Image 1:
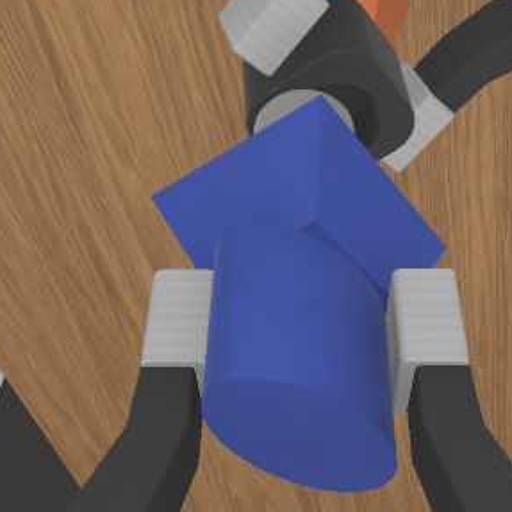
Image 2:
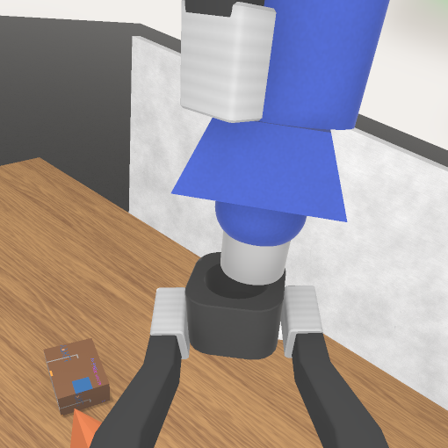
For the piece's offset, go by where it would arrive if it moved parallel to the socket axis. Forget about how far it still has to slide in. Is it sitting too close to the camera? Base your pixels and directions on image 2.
No
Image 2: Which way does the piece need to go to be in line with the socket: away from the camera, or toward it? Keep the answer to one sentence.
It needs to go toward the camera.
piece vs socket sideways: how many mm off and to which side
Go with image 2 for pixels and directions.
4.4 mm, right
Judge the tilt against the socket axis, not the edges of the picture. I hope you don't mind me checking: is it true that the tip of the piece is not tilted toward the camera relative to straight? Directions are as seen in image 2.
No
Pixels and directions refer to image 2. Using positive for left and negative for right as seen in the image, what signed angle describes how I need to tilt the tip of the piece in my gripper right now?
-5°
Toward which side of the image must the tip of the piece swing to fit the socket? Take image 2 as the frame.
Right
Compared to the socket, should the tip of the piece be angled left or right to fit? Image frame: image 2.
Right.
